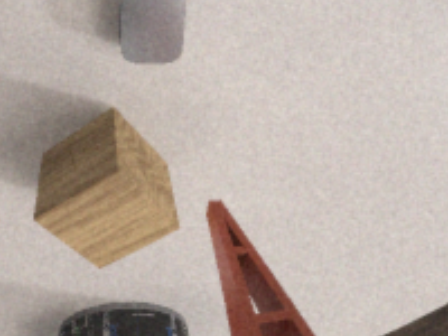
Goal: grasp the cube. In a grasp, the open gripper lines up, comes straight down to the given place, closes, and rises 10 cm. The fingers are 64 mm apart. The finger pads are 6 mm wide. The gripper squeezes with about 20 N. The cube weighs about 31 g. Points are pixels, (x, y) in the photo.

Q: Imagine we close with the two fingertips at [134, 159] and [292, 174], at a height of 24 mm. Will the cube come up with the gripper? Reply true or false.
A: false
